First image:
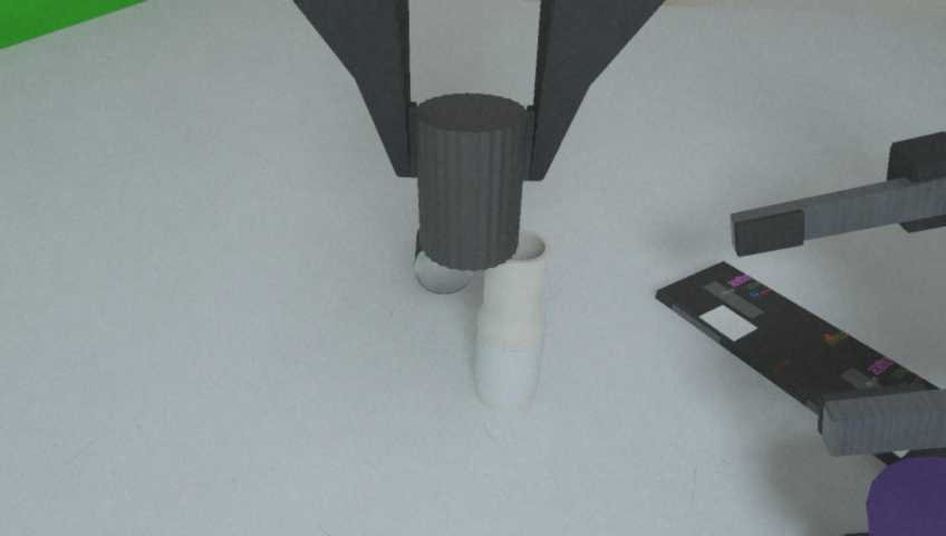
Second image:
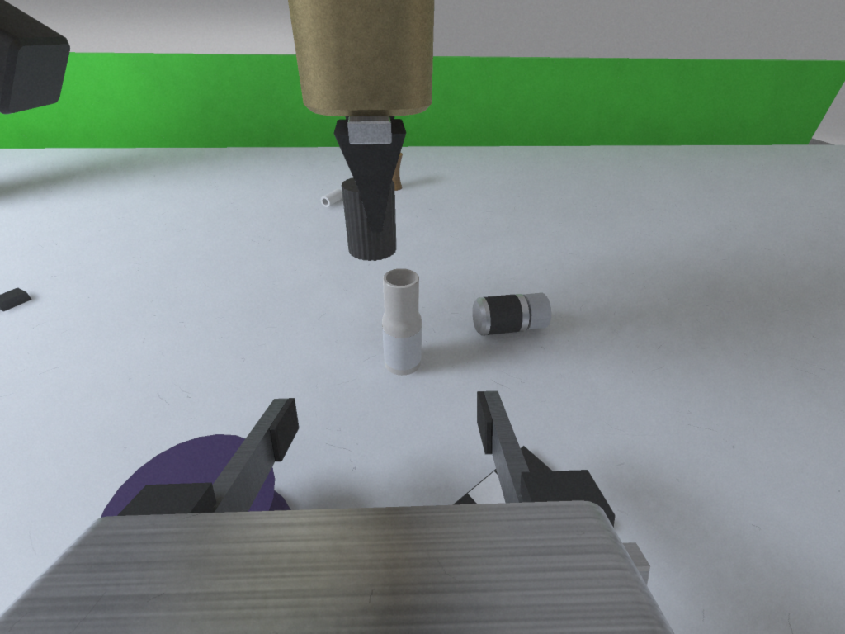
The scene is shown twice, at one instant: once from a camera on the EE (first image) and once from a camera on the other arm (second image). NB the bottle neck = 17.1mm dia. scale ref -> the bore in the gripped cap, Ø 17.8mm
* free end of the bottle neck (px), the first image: (518, 245)
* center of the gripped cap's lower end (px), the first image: (469, 242)
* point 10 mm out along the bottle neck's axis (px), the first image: (521, 211)
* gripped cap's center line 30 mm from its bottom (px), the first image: (470, 117)
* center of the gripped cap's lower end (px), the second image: (372, 249)
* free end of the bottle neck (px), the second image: (401, 277)
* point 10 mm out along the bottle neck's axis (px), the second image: (400, 258)
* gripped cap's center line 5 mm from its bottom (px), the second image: (372, 239)
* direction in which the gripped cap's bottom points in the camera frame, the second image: [-0.01, 0.80, 0.60]
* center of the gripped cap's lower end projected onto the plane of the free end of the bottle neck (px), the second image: (373, 264)
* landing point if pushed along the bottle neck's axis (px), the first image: (468, 271)
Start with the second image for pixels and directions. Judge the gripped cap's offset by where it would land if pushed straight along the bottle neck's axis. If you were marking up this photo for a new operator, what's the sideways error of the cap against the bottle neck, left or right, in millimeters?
Left, 12.7 mm
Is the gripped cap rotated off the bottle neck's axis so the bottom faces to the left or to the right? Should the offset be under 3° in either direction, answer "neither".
neither
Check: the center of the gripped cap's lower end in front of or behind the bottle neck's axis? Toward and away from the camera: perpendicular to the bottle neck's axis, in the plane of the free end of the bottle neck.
behind
